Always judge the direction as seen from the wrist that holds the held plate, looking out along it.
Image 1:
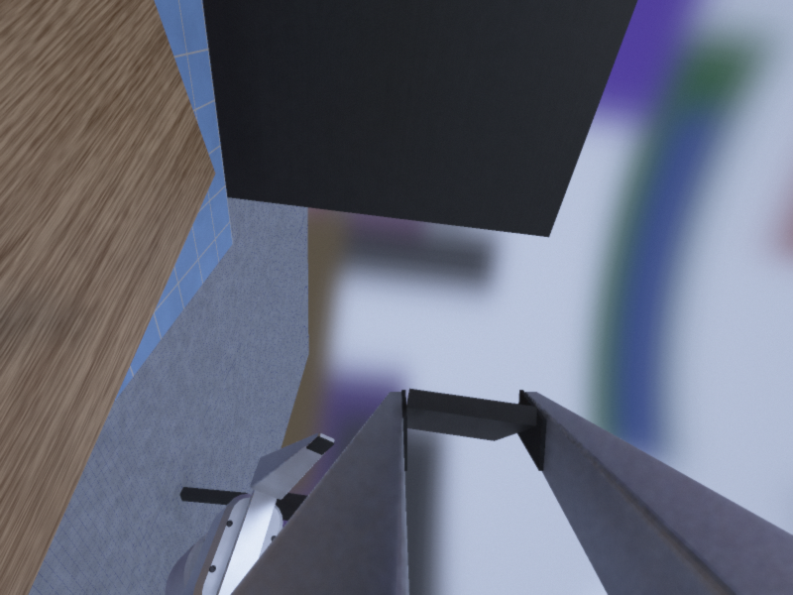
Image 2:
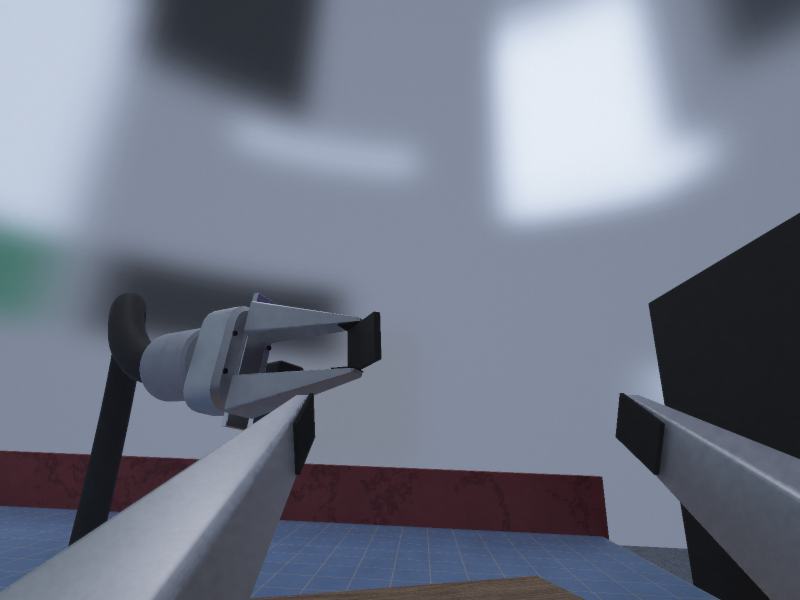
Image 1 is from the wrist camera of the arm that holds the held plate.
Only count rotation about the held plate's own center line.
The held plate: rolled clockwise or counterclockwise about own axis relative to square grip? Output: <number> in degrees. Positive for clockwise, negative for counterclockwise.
8
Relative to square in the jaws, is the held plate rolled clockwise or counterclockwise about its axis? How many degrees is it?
8 deg clockwise
